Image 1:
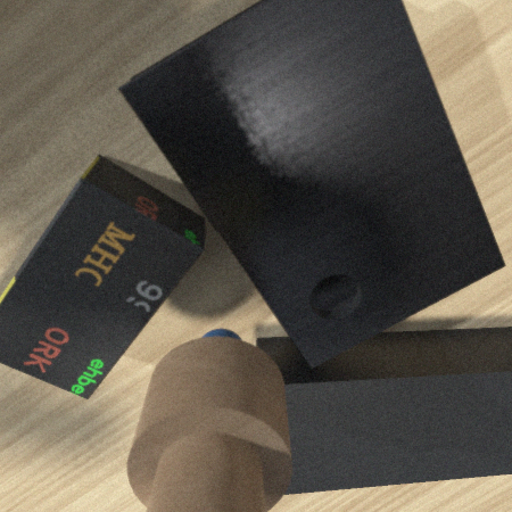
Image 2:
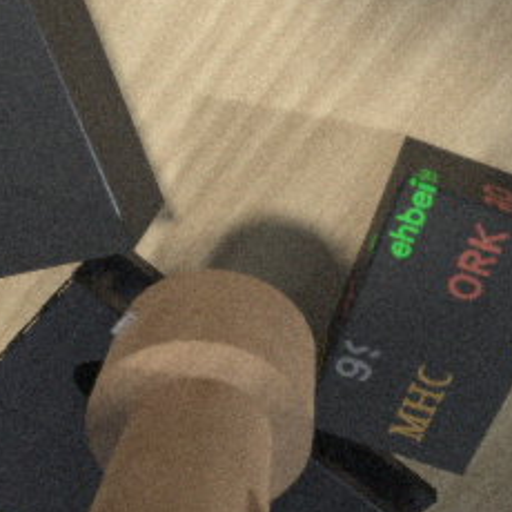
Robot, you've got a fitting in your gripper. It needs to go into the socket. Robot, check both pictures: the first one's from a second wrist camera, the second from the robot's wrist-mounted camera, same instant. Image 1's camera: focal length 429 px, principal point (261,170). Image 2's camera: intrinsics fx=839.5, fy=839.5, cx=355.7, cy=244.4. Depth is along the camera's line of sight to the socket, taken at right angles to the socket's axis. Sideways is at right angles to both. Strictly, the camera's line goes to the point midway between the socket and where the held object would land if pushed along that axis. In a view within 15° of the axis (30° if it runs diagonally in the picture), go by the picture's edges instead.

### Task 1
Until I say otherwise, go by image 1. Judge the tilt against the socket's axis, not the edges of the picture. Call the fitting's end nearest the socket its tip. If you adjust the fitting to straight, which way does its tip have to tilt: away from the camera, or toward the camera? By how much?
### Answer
Toward the camera, 3 degrees
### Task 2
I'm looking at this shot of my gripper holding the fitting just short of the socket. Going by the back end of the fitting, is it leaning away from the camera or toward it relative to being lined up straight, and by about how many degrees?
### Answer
Toward the camera, 3°
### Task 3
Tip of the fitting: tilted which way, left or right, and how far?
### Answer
5° to the right
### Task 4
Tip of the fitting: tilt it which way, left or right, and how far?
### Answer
5° to the left
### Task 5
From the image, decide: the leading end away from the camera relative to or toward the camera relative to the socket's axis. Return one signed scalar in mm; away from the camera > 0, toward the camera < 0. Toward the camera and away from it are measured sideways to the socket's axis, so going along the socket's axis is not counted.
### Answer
+6.1
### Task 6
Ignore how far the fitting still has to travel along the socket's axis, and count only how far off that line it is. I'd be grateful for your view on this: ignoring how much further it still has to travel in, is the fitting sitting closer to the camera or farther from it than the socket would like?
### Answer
farther
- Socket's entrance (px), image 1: (336,297)
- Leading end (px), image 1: (221,347)
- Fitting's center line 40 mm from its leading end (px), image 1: (208,495)
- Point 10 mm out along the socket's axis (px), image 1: (347,321)
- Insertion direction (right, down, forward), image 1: [-0.12, -0.34, 0.93]
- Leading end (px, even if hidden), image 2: (227,304)
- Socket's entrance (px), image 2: (103,391)
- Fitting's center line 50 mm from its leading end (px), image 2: (183,510)
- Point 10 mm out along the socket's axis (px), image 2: (84,424)
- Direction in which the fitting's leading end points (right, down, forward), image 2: [-0.02, -0.47, 0.88]
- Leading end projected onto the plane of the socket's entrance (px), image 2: (228,301)
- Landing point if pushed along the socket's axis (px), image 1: (221,344)
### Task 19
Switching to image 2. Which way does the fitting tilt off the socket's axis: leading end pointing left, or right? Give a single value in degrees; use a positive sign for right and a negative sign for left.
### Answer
-5
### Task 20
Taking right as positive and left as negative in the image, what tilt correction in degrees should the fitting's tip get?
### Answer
5°
